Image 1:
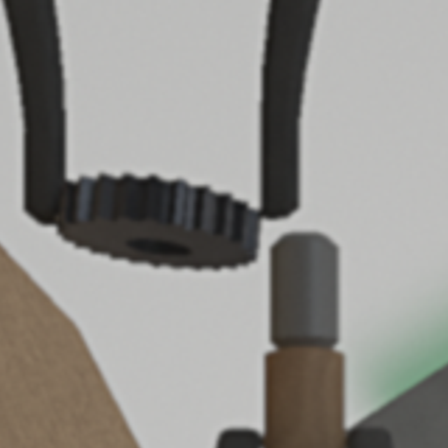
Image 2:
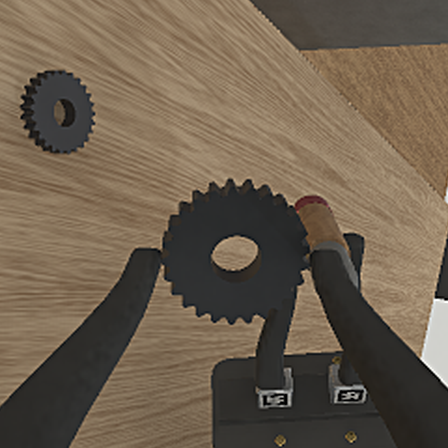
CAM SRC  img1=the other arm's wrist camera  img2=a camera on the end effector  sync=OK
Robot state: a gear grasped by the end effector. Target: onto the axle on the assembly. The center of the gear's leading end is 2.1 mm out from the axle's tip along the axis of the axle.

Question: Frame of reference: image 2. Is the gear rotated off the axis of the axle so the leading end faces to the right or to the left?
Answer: left
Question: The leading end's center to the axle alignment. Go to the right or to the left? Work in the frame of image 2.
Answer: right
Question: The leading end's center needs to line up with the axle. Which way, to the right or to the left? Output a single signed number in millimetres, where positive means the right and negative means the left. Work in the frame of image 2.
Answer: 26.0
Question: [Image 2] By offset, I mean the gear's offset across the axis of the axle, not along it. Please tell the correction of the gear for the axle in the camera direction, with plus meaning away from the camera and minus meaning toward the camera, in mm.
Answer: +18.3 mm
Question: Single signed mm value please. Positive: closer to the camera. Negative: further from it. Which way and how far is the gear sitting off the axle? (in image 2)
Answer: 18.3
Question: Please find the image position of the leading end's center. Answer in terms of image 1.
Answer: (159, 247)
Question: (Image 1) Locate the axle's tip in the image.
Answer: (304, 237)
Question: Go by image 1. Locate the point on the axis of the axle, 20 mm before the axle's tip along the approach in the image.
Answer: (303, 124)
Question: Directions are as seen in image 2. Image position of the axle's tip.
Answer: (337, 286)
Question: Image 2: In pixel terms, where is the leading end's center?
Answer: (234, 248)
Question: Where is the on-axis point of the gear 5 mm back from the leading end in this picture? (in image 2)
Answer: (235, 255)
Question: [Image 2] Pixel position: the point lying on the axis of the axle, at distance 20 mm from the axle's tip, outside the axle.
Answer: (350, 321)
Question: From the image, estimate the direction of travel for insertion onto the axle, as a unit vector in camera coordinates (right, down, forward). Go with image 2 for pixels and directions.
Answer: [0.02, -0.44, 0.90]
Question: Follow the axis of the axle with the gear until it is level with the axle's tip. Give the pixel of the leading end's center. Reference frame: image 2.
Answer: (234, 245)
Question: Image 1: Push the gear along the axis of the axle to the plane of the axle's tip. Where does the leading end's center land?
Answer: (159, 258)
